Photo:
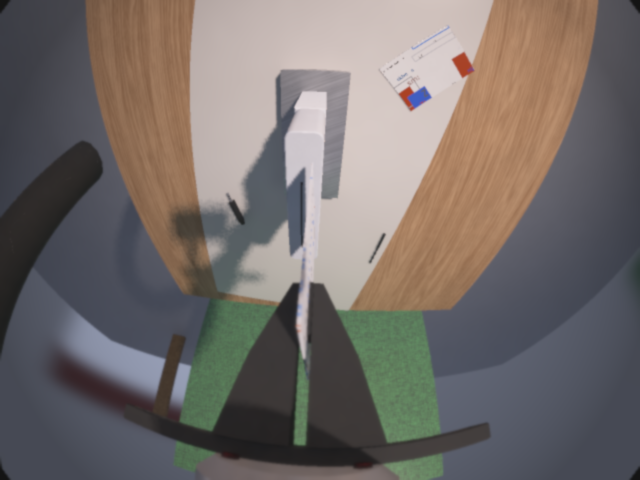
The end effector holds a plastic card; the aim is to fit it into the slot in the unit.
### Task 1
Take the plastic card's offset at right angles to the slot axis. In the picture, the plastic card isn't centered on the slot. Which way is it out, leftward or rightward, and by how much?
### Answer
Rightward, 6 mm
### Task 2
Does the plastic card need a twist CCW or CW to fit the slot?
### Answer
It needs a 3° twist CW.
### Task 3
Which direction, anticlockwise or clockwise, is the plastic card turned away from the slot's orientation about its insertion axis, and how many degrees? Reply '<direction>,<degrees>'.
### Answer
anticlockwise,3
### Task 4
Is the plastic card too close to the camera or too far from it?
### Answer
Too close
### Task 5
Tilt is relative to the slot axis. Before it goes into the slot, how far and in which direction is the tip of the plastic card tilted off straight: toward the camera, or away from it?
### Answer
2° away from the camera
